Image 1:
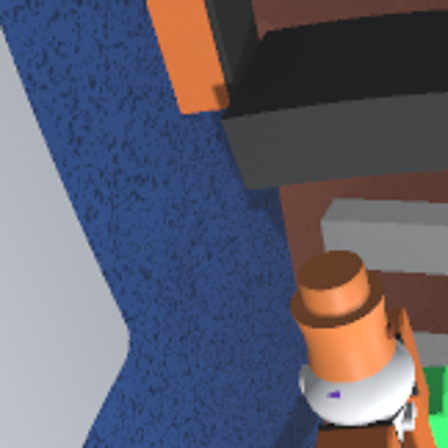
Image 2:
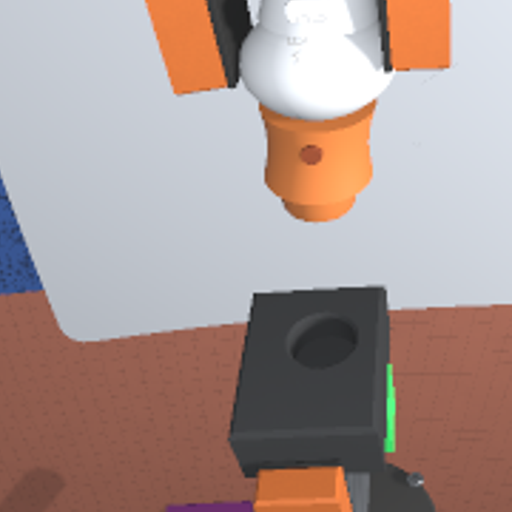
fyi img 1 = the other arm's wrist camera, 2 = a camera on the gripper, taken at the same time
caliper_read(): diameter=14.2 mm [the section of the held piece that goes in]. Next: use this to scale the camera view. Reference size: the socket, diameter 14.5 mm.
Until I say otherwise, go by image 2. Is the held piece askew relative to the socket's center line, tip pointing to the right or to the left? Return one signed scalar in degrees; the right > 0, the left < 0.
-7
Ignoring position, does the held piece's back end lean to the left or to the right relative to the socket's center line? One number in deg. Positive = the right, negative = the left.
7
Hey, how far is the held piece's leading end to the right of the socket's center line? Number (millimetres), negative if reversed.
4.9
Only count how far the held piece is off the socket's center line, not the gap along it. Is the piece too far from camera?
Yes
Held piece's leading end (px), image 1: (329, 269)
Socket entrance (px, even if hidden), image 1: (353, 138)
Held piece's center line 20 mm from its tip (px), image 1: (348, 339)
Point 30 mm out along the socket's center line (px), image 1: (381, 256)
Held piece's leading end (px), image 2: (318, 200)
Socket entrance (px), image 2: (321, 339)
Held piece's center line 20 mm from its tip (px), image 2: (317, 116)
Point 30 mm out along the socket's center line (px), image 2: (299, 236)
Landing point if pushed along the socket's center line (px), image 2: (337, 303)
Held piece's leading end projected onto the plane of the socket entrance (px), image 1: (293, 153)
